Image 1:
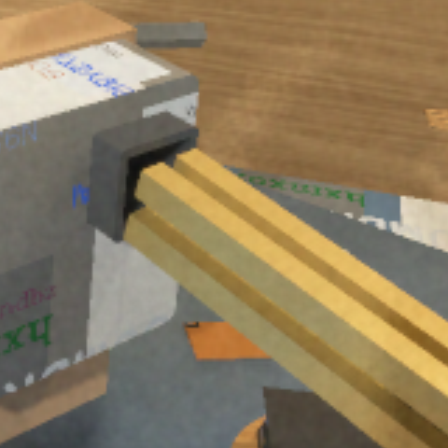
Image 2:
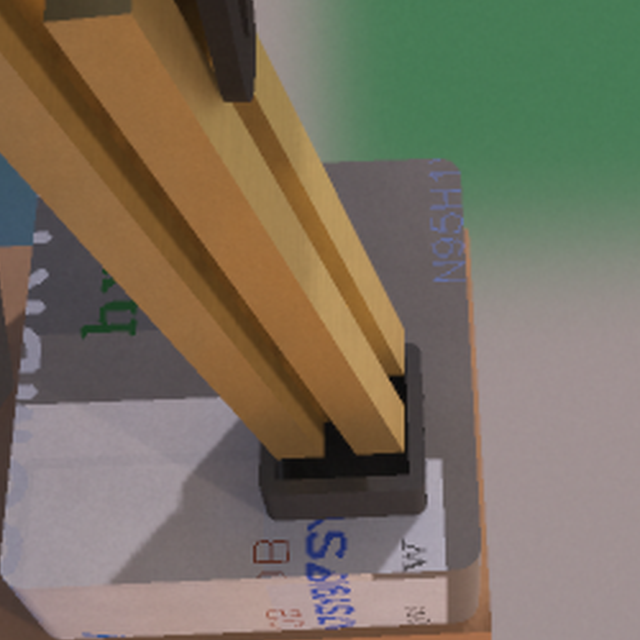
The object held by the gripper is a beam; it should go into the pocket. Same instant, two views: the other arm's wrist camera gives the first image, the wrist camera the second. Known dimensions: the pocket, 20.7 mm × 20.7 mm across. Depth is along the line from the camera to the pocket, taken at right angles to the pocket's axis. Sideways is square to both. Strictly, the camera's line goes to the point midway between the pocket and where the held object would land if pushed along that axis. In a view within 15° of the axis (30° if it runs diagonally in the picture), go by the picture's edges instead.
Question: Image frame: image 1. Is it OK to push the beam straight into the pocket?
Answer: No. Swing the beam's tail end 3° toward the top of the picture and 10° to the near side, pivoting on its leading end. Turn it 3° counterclockwise, as seen from its tail end. Shift the beam 1 mm toward the top of the picture and 2 mm to the far side. Then push it straight in.
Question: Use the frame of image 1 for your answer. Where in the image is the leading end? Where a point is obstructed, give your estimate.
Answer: (159, 193)
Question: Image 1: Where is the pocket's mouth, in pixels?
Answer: (156, 184)
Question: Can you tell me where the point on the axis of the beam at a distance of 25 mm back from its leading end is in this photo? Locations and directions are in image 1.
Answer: (240, 252)
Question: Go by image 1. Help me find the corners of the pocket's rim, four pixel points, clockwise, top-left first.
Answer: (128, 158), (191, 137), (183, 209), (121, 233)
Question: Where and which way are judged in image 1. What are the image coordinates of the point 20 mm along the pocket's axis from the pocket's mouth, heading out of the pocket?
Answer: (215, 222)
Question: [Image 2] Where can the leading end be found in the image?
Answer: (341, 394)
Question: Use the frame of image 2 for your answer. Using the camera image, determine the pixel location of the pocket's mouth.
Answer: (341, 417)
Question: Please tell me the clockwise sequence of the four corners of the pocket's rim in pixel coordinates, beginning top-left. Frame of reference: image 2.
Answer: (276, 361), (405, 356), (409, 475), (275, 480)
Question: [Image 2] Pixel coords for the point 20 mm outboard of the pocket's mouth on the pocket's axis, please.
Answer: (332, 357)
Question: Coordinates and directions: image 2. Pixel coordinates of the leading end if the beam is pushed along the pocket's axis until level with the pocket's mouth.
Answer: (342, 404)
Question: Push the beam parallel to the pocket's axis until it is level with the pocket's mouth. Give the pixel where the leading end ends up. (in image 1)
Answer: (149, 186)
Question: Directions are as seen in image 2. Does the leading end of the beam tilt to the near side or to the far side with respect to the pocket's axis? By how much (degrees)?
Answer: 5° to the far side
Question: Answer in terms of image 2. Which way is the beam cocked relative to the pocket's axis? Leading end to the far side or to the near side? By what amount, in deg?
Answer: 5° to the far side
